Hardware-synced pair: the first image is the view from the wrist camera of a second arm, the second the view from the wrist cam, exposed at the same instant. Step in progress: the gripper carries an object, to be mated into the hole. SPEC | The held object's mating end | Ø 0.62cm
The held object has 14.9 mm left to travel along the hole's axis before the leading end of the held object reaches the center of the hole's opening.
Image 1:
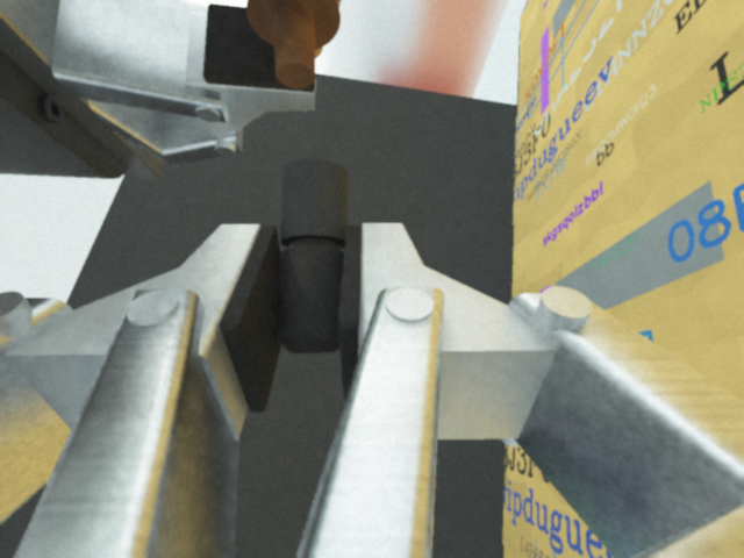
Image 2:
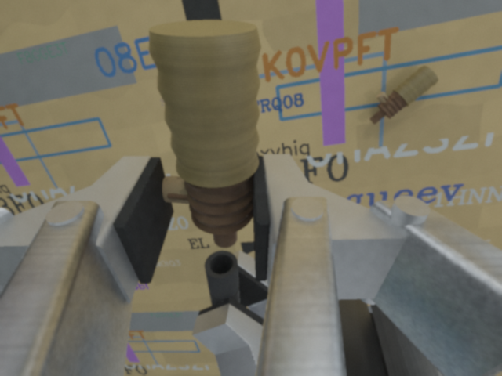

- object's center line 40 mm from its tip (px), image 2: (209, 81)
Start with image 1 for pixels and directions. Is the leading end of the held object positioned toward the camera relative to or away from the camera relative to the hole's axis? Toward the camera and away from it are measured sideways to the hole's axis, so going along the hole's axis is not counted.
toward
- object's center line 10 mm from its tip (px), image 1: (294, 20)
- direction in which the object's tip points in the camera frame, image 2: [0.00, 0.77, 0.64]
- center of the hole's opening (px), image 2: (221, 263)
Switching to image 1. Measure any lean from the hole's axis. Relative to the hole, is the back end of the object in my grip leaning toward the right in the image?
No
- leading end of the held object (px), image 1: (295, 76)
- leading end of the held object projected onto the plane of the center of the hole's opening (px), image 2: (228, 272)
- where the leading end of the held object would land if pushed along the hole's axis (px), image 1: (293, 165)
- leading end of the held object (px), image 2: (225, 238)
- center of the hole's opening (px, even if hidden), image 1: (315, 173)
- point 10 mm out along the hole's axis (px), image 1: (316, 115)
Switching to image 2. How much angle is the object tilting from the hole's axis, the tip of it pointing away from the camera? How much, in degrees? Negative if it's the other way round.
2
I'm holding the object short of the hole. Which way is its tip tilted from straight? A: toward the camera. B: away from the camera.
B
